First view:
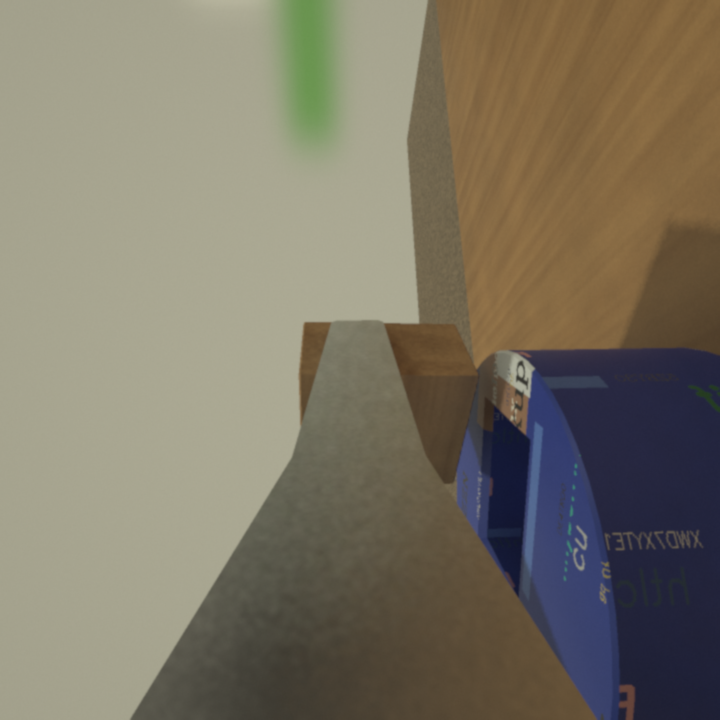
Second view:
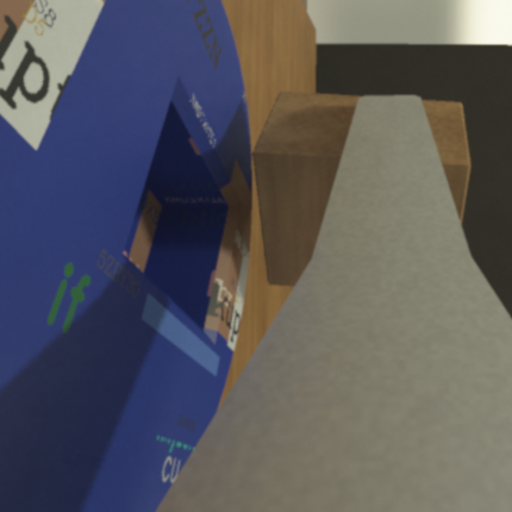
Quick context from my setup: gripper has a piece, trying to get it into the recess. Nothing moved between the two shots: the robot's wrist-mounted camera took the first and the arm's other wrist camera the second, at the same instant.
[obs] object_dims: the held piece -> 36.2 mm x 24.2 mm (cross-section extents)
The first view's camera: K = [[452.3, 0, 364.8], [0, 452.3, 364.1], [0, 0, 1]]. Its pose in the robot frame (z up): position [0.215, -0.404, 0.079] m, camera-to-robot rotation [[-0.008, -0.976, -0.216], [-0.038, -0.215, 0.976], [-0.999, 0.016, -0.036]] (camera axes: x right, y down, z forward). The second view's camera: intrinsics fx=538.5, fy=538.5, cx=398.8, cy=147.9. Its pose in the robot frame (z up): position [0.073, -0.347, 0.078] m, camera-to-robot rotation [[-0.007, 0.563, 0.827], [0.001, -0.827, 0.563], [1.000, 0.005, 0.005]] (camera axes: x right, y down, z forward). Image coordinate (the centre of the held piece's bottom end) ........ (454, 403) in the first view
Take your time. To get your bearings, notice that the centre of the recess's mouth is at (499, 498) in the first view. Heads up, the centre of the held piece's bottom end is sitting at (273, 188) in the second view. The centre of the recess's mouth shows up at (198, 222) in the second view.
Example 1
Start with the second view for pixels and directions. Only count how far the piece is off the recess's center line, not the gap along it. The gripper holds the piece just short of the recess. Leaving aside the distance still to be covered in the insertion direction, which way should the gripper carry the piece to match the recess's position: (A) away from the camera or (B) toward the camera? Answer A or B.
B
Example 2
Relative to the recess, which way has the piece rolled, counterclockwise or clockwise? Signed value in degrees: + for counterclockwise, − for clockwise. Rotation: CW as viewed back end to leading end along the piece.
-22
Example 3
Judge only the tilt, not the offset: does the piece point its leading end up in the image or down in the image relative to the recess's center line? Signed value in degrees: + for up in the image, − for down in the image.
3
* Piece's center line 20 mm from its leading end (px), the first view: (382, 403)
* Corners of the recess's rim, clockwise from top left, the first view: (486, 405), (526, 445), (514, 608), (479, 537)
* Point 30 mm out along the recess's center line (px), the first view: (376, 501)
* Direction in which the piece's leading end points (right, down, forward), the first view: [1.00, 0.01, 0.09]
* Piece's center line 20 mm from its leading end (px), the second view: (362, 193)
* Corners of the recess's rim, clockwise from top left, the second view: (179, 92), (237, 206), (214, 331), (132, 248)
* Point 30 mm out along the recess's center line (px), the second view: (367, 223)
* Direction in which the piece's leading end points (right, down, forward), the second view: [-1.00, -0.06, -0.01]
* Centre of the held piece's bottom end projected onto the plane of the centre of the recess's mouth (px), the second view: (240, 187)
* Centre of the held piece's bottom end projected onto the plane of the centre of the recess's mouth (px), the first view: (481, 403)
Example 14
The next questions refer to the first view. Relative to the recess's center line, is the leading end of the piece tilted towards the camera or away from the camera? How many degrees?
3° away
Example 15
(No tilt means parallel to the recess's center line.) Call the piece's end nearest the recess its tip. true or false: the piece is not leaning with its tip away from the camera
false
